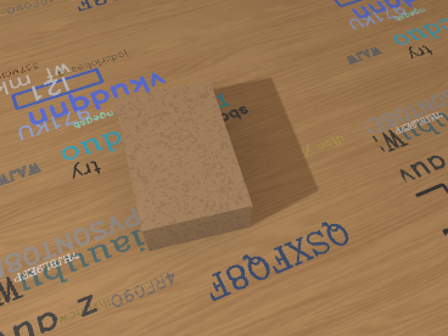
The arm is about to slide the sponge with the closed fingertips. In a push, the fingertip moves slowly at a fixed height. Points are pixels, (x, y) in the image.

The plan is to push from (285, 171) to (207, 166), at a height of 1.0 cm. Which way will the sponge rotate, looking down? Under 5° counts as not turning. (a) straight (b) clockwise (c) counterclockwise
a
